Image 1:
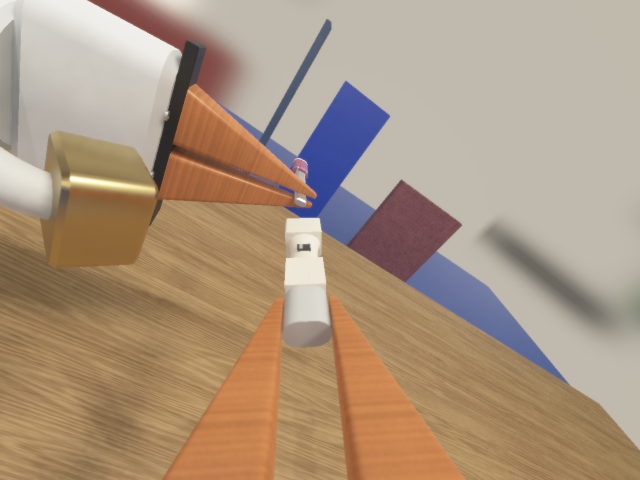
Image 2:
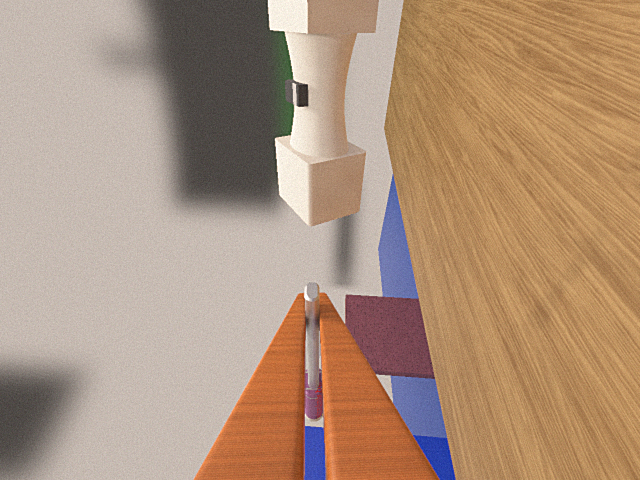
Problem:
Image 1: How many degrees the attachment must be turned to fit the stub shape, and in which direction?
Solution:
27.7° clockwise
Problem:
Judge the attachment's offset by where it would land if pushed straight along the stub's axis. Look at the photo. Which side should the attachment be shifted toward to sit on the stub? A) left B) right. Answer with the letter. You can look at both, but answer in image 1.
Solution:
A
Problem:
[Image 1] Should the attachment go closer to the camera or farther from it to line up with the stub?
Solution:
Closer
